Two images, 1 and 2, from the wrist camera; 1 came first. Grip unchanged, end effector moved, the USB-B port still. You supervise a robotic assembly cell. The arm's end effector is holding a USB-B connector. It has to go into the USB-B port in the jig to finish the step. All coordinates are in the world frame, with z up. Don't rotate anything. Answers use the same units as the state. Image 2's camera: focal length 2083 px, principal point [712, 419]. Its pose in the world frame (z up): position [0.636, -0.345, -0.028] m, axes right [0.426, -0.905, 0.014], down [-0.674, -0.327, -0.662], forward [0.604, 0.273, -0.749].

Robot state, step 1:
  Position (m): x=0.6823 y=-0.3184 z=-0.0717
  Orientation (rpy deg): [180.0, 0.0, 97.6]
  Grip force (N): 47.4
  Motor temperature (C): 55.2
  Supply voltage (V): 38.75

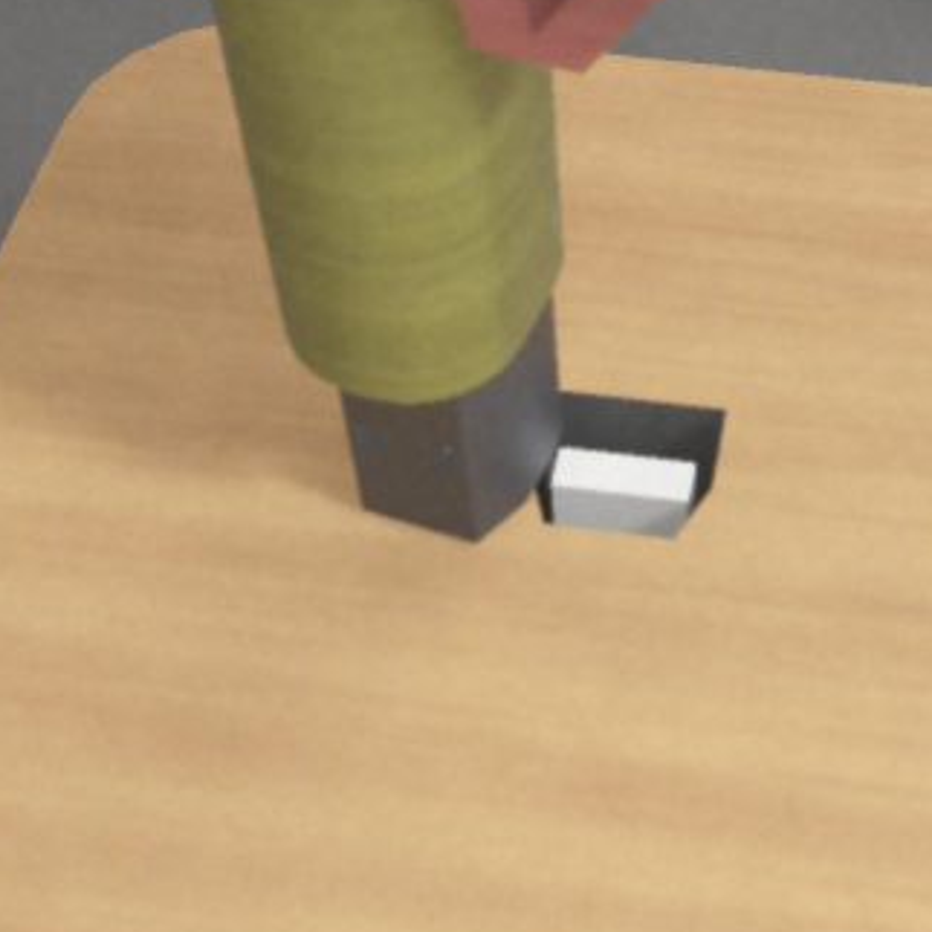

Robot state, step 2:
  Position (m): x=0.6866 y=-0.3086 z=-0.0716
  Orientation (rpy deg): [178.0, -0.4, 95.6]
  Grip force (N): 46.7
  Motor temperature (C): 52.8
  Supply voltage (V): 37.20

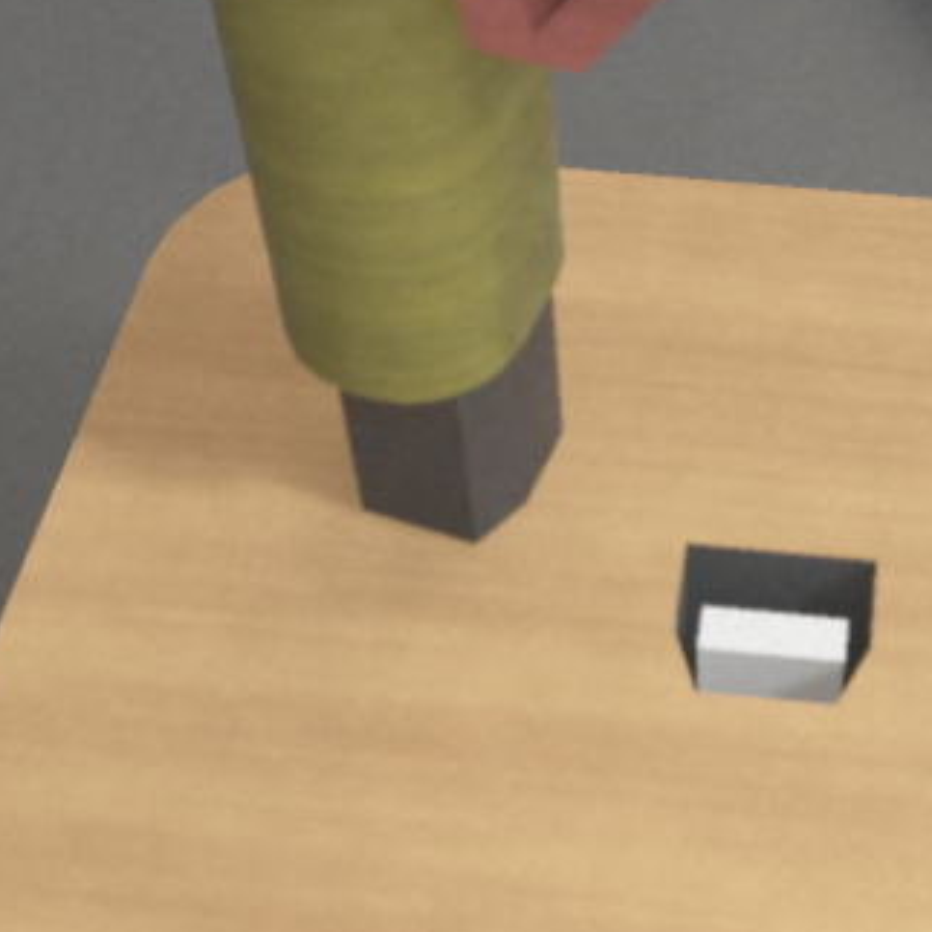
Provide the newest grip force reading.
46.7 N
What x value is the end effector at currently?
0.6866
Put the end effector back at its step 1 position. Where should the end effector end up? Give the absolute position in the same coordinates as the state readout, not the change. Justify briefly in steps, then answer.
Now at x=0.6866 y=-0.3086 z=-0.0716
Move by x=-0.0043 y=-0.0098 z=-0.0001
x: 0.6866 - 0.0043 = 0.6823
y: -0.3086 - 0.0098 = -0.3184
z: -0.0716 - 0.0001 = -0.0717
So: x=0.6823 y=-0.3184 z=-0.0717
